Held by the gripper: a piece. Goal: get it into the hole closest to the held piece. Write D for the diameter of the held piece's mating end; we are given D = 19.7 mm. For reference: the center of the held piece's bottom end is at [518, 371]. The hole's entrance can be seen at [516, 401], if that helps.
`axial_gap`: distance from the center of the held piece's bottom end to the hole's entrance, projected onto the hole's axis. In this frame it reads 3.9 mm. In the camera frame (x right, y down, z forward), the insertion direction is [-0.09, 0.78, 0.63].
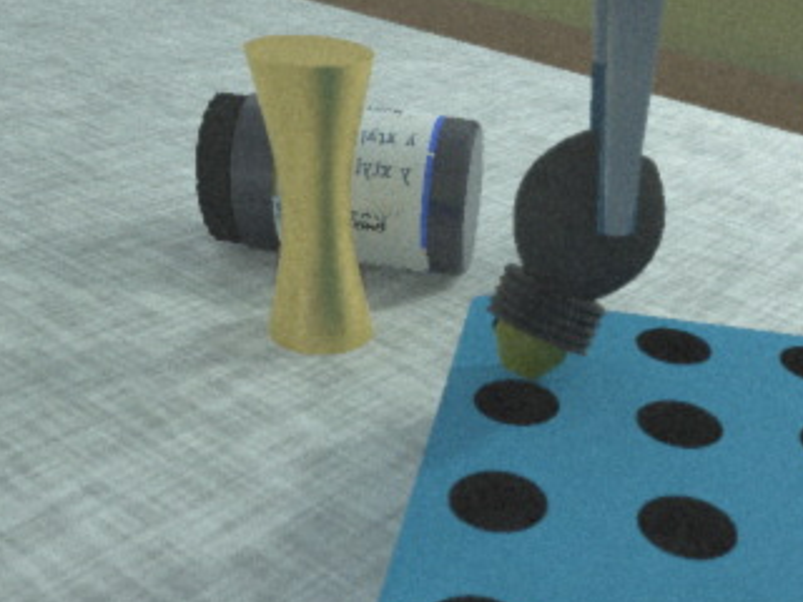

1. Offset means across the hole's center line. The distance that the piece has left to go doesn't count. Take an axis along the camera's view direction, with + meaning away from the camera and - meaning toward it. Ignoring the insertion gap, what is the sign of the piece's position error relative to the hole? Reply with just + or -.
+
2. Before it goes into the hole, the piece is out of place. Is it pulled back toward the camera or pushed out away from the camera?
Pushed out
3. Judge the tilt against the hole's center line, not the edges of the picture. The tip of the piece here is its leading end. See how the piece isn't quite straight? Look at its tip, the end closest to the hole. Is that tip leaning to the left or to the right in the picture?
Left
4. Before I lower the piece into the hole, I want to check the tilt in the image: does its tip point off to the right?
No
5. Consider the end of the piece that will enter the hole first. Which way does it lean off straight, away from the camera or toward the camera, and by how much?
Toward the camera, 20°
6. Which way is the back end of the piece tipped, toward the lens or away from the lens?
Away from the lens
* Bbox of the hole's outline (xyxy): [473, 379, 559, 426]
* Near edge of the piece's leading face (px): [519, 375]
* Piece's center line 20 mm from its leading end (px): [550, 300]
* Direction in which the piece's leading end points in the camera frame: [-0.41, 0.86, 0.31]
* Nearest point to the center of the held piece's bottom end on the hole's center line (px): [518, 388]
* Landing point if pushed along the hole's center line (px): [516, 384]
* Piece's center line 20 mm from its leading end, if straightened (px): [526, 300]
